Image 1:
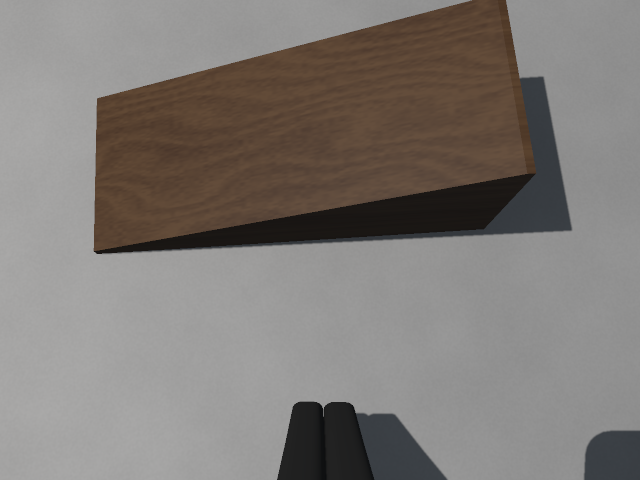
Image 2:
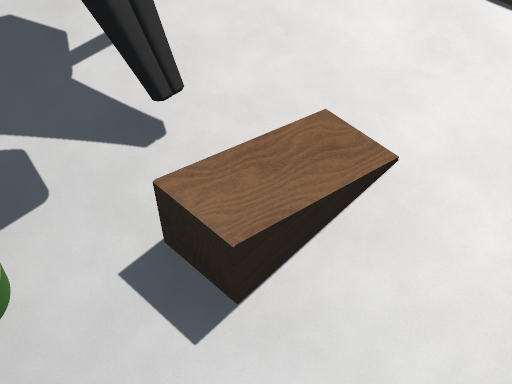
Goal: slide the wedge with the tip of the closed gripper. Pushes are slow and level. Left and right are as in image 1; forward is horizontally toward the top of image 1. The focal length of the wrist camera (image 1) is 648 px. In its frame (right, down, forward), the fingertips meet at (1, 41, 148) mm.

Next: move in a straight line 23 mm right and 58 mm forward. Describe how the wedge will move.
It slides, and turns counterclockwise by about 10° (seen from above).
